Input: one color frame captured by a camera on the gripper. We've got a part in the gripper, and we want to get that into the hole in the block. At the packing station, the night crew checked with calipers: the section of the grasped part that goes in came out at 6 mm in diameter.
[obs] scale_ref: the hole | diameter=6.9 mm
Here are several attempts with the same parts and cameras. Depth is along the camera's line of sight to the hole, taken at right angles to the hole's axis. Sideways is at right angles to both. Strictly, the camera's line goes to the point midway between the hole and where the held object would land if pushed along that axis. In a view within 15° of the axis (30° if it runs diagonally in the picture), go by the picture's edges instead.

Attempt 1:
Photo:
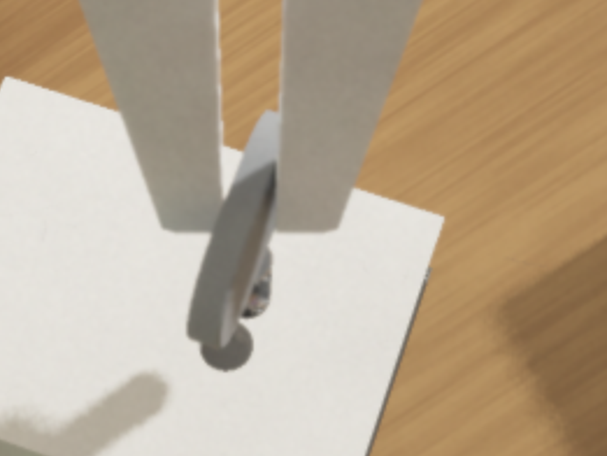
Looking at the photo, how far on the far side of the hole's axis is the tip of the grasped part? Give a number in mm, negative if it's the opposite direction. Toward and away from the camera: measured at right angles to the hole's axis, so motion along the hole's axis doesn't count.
2.8
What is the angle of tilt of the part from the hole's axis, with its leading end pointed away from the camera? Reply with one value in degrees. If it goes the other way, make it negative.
-1.0
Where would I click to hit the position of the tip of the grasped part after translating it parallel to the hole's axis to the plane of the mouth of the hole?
[246, 322]

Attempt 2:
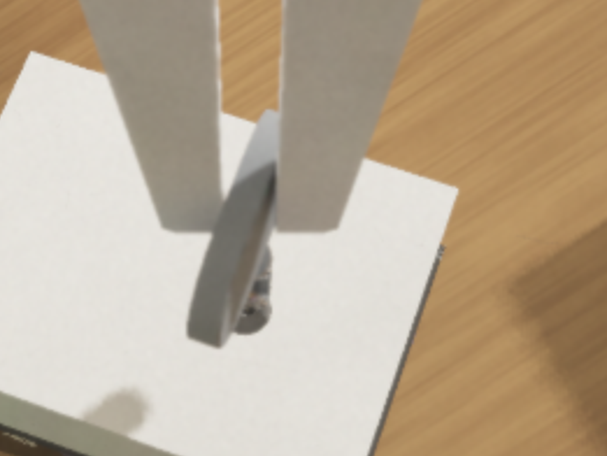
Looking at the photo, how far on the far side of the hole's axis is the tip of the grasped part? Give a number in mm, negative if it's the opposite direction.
-2.2
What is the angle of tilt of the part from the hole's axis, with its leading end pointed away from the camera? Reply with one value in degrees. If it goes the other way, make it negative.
2.4
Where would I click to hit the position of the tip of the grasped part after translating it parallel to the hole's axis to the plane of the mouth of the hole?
[246, 326]

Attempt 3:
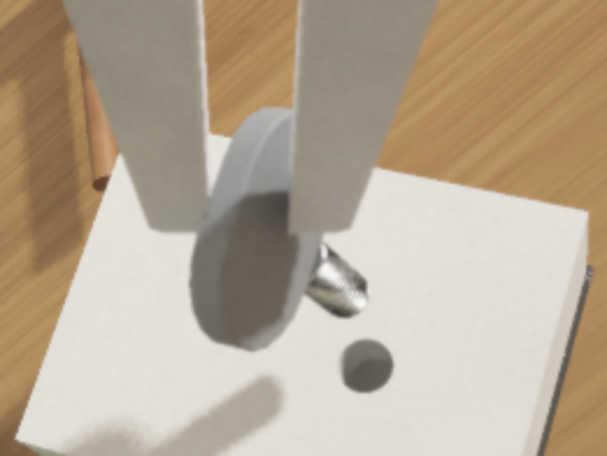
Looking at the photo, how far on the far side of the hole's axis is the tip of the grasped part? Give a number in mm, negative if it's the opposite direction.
5.4
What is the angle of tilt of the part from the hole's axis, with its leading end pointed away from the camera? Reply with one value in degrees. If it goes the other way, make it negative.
-7.6
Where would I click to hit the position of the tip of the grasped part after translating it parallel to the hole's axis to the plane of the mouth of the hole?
[359, 322]

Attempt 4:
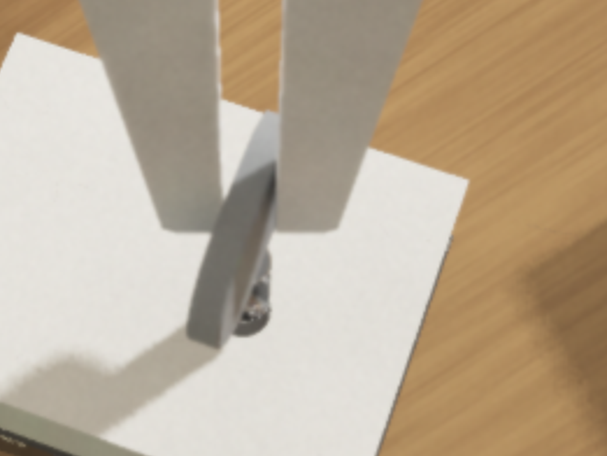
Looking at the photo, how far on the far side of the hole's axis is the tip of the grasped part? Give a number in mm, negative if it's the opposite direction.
0.0
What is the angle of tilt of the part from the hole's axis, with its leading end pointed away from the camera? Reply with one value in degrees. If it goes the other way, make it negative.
-2.3
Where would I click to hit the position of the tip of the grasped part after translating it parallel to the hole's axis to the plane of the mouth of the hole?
[245, 310]

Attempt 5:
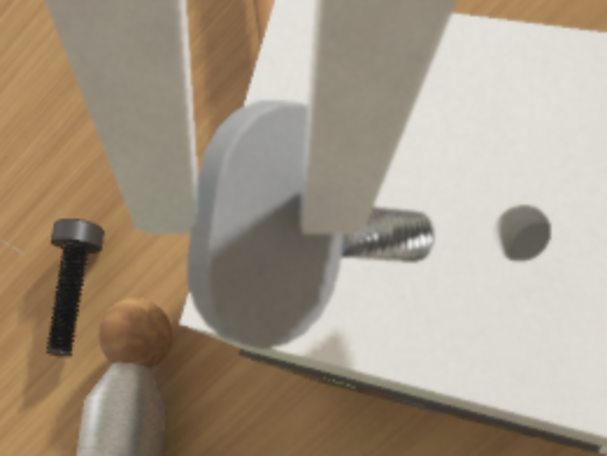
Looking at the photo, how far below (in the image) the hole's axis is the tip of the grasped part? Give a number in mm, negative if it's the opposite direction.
2.1
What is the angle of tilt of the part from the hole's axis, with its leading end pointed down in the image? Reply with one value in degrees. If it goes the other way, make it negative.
-5.8
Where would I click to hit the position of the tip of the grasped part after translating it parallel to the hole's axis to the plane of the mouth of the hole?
[445, 259]

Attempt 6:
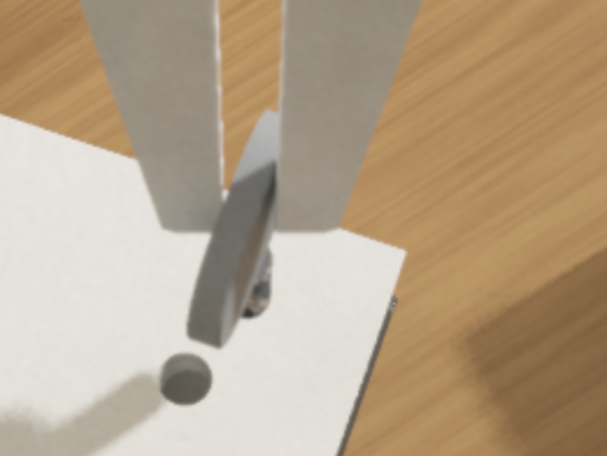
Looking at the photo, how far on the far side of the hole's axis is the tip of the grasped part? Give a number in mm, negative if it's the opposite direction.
6.6
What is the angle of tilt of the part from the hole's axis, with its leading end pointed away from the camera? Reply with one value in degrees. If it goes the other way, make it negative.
-1.5
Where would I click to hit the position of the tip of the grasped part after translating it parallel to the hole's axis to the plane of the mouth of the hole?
[246, 322]

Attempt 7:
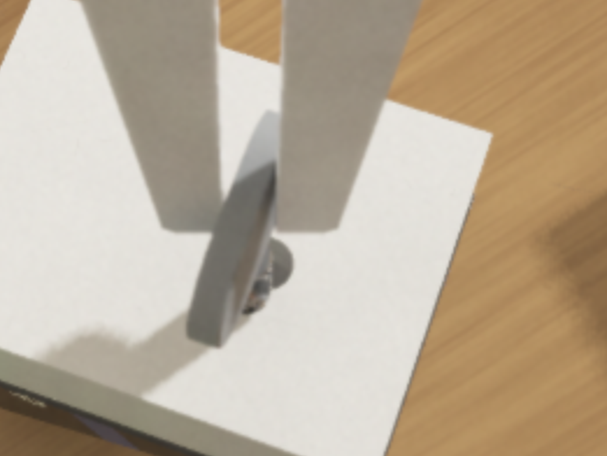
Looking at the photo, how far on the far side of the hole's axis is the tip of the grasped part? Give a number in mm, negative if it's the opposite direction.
-4.1
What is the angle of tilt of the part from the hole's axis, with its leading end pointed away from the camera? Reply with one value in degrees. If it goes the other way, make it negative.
0.1
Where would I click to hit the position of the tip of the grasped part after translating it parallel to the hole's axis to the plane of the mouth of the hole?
[246, 296]

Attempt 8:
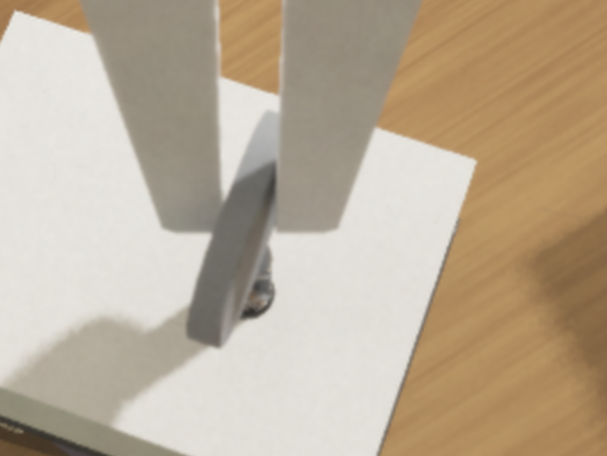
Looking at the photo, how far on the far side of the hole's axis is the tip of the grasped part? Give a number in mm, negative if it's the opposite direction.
0.0
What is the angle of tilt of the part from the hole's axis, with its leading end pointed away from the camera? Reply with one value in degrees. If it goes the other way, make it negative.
0.0
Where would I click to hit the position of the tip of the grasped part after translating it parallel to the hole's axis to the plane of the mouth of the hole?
[246, 292]
